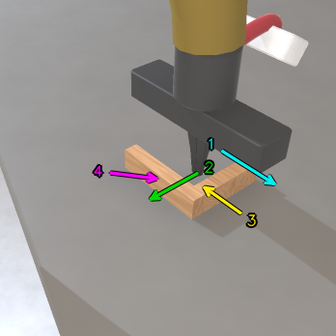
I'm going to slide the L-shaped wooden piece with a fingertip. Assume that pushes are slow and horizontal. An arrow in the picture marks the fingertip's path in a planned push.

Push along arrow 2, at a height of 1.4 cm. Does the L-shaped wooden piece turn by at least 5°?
No.
